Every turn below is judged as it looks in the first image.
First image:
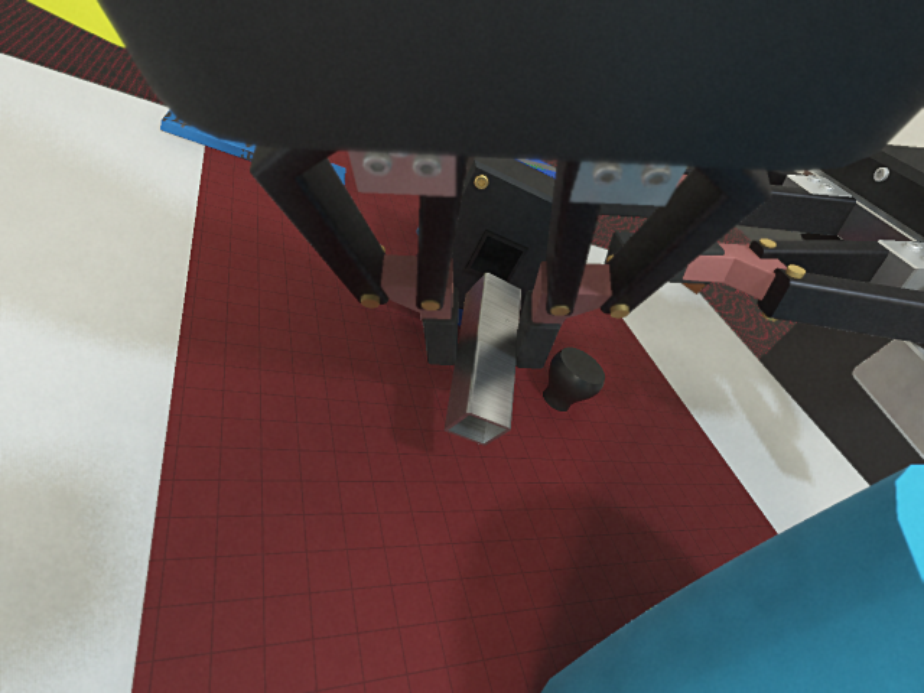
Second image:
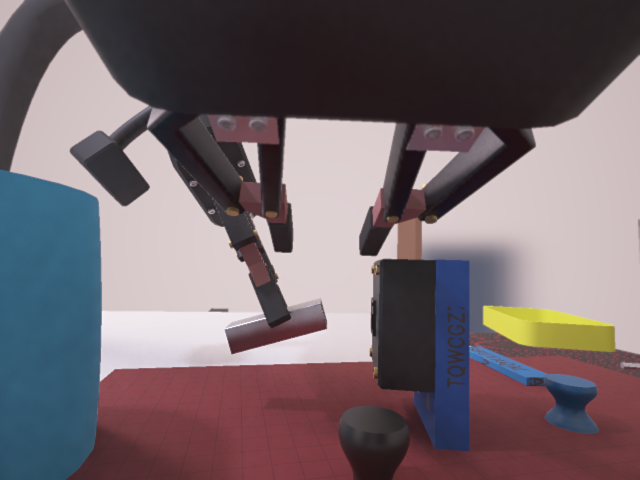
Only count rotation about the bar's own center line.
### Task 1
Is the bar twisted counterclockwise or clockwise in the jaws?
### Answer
Clockwise
